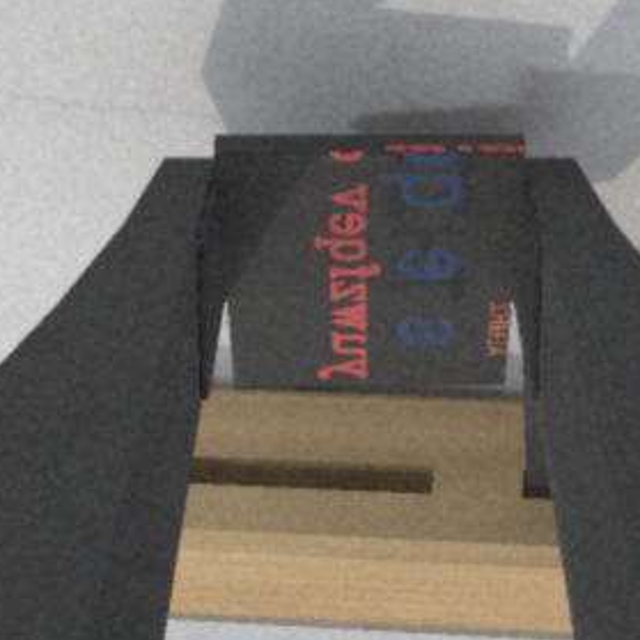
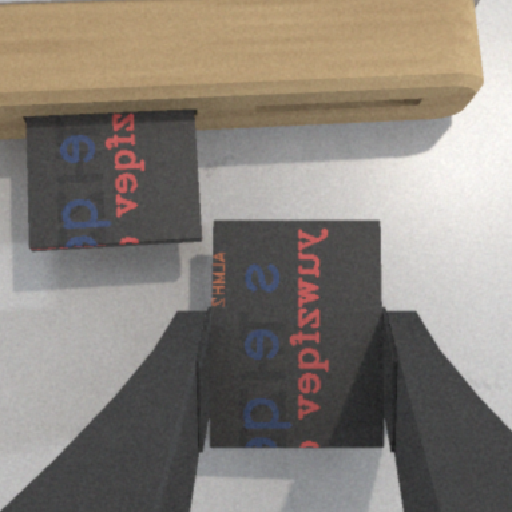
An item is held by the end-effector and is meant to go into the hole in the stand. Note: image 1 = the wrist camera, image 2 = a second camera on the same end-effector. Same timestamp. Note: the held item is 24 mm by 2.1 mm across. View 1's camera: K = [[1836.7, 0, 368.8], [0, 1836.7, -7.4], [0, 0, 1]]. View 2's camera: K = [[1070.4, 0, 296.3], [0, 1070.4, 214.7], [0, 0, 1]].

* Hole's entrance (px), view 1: [304, 474]
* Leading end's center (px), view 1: [369, 376]
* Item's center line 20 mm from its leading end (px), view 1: [369, 238]
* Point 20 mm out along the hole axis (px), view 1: [280, 357]
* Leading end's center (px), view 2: [296, 221]
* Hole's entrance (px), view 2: [338, 105]
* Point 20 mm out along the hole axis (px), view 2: [351, 236]
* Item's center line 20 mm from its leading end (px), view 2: [296, 360]
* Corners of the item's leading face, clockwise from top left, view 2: [213, 219], [380, 219], [379, 222], [214, 222]
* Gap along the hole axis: 17.2 mm
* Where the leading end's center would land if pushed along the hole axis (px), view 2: [287, 108]
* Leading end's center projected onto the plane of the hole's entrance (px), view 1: [383, 476]

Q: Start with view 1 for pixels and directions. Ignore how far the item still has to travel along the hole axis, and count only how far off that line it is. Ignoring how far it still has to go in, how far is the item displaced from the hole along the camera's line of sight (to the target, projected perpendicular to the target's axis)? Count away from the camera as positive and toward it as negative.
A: -1.8 mm

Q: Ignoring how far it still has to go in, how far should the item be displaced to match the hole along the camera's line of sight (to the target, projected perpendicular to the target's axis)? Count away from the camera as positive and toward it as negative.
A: +1.8 mm

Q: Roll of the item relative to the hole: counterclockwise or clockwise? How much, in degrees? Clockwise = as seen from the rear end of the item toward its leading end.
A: 5° counterclockwise

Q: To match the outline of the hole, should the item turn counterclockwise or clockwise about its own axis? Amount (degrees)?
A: 5° clockwise

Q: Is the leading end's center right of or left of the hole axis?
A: Right

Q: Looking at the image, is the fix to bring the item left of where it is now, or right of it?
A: The fix is to bring it left.

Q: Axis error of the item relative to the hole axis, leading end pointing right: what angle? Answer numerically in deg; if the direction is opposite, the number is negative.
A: -5

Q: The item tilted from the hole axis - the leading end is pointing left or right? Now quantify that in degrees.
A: 5° left

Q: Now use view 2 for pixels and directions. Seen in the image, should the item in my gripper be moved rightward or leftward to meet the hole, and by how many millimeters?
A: Rightward, 7.6 mm

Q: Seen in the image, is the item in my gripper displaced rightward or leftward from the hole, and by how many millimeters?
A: Leftward, 7.6 mm
